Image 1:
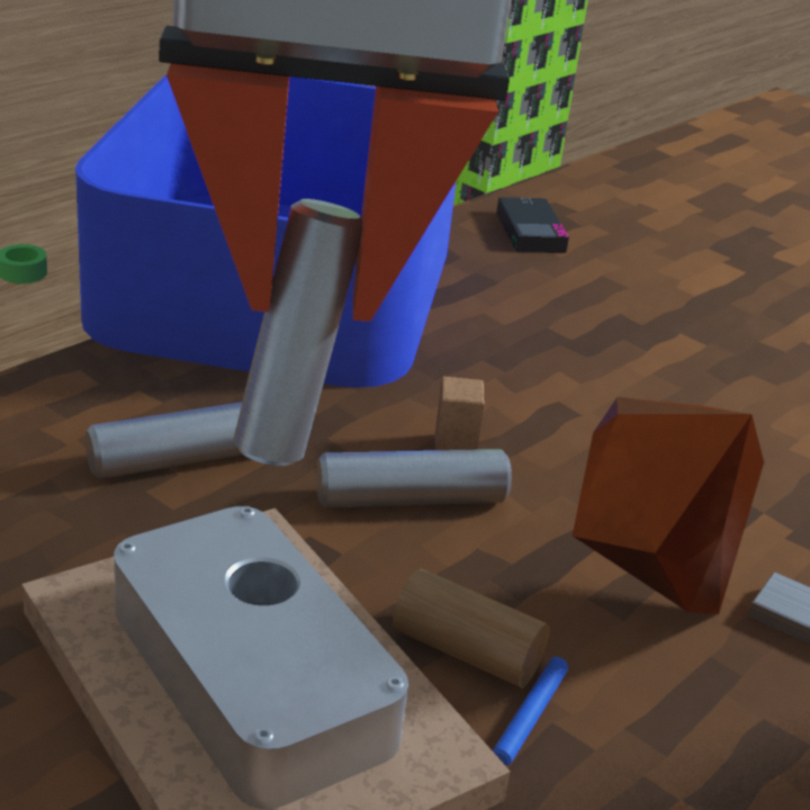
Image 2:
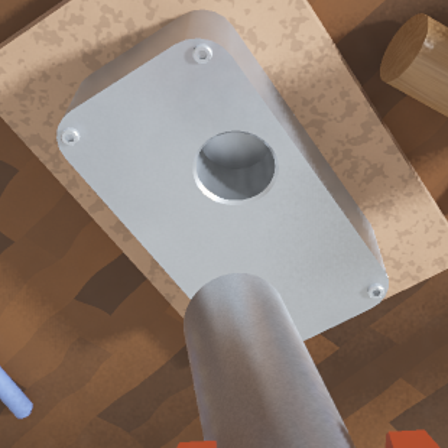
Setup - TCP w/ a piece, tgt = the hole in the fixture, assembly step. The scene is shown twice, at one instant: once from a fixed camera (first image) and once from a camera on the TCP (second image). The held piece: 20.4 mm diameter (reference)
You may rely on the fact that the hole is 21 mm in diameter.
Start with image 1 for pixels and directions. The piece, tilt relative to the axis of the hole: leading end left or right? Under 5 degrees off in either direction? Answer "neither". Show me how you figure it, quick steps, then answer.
Leading end at (266, 453)
50 mm back along its center line: (310, 285)
If it were straight, that would be at (274, 295)
The difference has a component of 35.6 px right
At about 3.78 px/mm, that's 35.6 / 3.78 = 9.4 mm
Its tail end leans asin(9.4 / 50) = 11° that way, so its leading end points left
Answer: Left
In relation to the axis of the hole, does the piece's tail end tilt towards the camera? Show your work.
If it were straight, the piece would be seen about 56° from end-on
It's seen about 69° from end-on
Its tail end leans 69 - 56 = 13° away from the camera, so its leading end points towards the camera
Answer: No
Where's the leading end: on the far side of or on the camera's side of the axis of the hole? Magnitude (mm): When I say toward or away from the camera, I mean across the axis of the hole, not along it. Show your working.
Image 1: leading end at (266, 453), hole at (262, 581)
Image 2: leading end at (233, 315), hole at (235, 169)
Let g be the gap along the axis, d the offset away from image 1's camera, and s the offset to the right in image 1
s ≈ -0.6 mm
In image 1 it looks 35.6 mm out along the axis: 0.77 g + 0.64 d = 35.6
In image 2 it looks 29.2 mm out along the axis: 0.52 g - 0.86 d - 0.05 s = 29.2
Solving: g = 49.5 mm, d = -4.0 mm
Answer: 4.0 mm to the camera's side
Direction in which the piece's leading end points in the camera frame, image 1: [-0.27, 0.92, 0.30]
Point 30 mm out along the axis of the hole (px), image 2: (235, 238)
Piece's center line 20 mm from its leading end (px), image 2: (253, 374)
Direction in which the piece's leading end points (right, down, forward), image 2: [-0.17, -0.20, 0.97]
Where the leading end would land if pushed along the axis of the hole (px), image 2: (234, 182)
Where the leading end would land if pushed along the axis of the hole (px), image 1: (260, 589)
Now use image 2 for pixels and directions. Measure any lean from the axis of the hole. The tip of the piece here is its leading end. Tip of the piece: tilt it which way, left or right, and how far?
10° to the right
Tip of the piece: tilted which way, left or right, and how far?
10° to the left
